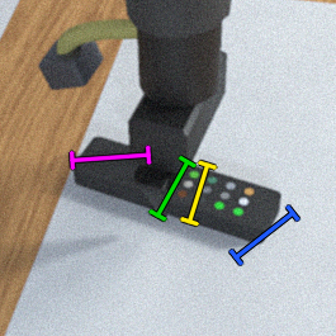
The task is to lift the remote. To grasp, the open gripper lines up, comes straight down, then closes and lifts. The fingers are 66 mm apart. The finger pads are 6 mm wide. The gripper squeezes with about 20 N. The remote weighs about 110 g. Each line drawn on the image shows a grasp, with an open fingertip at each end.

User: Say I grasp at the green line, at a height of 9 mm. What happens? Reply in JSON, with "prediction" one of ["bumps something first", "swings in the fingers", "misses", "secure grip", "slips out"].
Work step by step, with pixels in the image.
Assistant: Open fingertips: (157, 215) and (187, 161)
Way in: clear.
The fingers overlap it by 9 mm from their tips.
Width at the pads: 44 mm
Once gripped, the pads press on it head-on.
Weight: about 110 g
Center of mass: (175, 187), 2 mm horizontally from the middle of where it's gripped
The pads can hold that.
Answer: {"prediction": "secure grip"}
